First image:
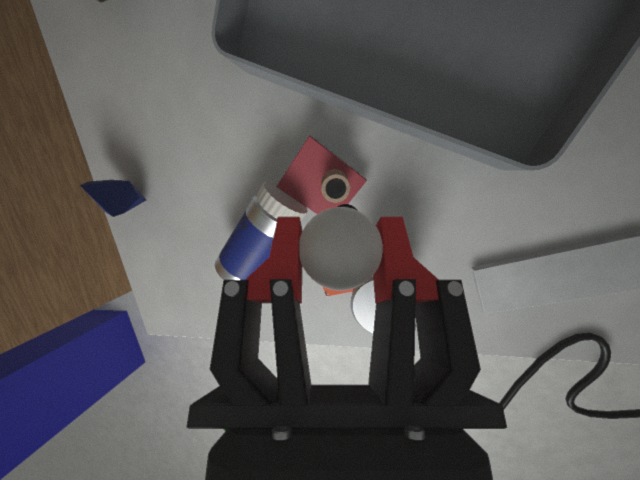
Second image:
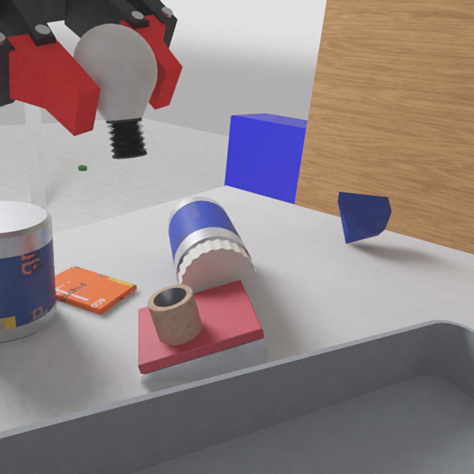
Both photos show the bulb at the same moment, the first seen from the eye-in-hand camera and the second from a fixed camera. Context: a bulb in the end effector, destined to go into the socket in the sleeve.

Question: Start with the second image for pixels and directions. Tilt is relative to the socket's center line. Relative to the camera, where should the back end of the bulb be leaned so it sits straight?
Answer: Toward the camera

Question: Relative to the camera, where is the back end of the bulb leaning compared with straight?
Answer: Away from the camera

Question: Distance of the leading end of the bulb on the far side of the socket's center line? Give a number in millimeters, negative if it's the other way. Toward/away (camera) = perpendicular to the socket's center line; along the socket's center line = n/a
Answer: -3

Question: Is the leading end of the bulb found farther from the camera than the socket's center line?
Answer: No

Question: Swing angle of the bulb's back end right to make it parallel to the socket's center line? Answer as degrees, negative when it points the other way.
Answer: -8
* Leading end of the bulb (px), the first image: x=345, y=217
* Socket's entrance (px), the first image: x=335, y=188
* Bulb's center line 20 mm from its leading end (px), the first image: x=342, y=234
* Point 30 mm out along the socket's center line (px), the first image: x=338, y=201
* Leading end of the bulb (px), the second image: x=130, y=156
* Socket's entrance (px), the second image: x=169, y=296
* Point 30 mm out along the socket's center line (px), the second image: x=151, y=238
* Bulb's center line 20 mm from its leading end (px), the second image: x=121, y=102
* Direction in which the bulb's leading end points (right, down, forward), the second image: [0.09, 0.95, 0.31]
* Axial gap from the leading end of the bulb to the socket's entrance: 66 mm
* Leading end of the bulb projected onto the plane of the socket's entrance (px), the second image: x=174, y=299
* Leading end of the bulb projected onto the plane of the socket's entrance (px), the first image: x=336, y=183
